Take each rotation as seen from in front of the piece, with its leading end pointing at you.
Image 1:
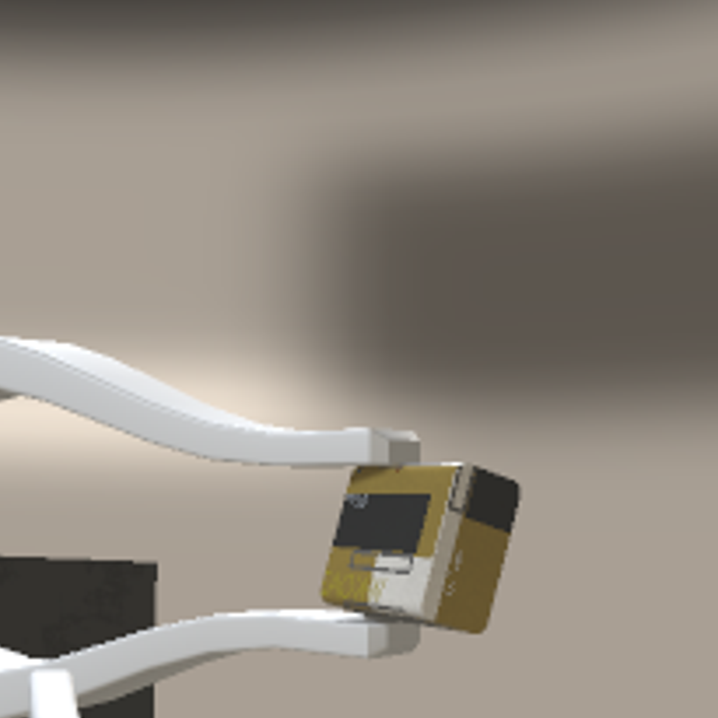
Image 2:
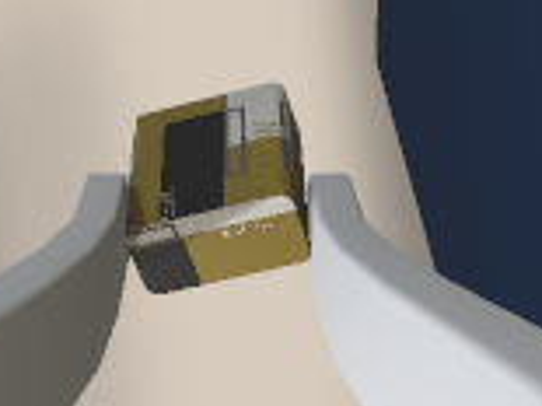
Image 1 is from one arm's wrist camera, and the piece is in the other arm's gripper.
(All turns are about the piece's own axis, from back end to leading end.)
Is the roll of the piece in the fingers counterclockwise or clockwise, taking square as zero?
Clockwise

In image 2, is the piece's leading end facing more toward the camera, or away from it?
Away

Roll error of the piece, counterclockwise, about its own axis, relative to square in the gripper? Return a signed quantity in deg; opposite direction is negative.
-17
